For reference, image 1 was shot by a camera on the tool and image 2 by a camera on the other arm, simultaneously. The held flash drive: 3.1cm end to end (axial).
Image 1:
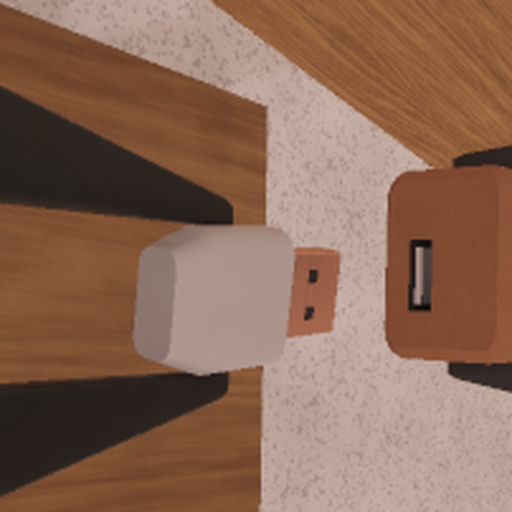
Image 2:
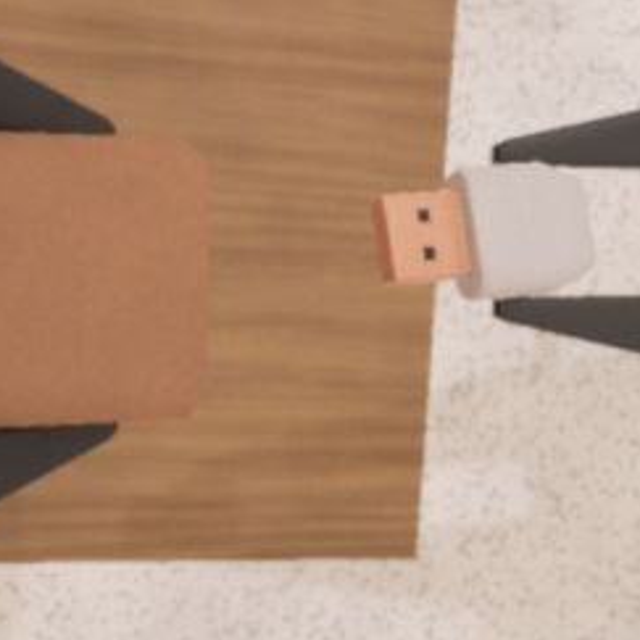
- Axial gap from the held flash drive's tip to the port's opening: 26 mm
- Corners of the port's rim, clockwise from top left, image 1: (409, 239), (432, 239), (430, 311), (408, 311)
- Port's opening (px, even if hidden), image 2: (186, 263)
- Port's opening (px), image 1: (420, 275)
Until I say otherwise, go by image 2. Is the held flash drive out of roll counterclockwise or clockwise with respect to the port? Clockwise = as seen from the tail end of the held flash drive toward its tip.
Clockwise
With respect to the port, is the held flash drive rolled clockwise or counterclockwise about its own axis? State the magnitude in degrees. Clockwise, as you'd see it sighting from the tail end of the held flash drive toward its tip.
Clockwise, 11 degrees
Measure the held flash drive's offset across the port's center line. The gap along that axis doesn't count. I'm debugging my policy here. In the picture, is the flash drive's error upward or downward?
Upward
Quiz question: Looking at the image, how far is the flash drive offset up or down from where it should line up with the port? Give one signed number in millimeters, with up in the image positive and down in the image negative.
+3 mm
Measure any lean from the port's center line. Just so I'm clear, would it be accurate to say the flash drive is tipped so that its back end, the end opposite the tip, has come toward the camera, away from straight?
No
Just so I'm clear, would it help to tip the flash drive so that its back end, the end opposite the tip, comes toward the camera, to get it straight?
Yes
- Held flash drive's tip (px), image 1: (326, 289)
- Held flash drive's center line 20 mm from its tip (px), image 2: (511, 230)
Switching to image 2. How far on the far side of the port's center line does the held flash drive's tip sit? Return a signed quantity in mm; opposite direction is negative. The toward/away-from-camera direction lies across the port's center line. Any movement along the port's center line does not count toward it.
-2
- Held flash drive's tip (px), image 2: (382, 241)
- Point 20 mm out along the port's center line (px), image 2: (333, 263)
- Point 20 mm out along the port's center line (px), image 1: (345, 270)
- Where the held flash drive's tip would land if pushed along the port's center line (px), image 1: (428, 293)
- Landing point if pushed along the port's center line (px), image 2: (188, 240)
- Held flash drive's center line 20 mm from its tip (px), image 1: (223, 298)
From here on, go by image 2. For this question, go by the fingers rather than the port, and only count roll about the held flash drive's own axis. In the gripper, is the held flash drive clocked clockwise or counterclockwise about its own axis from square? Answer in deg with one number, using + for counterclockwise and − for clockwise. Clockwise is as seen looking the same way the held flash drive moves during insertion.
-11
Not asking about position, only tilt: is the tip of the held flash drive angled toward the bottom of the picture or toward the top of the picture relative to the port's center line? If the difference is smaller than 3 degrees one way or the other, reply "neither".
Down
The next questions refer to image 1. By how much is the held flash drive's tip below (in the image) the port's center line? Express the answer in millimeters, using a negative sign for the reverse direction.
3
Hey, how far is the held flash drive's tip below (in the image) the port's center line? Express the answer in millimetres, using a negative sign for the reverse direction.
3
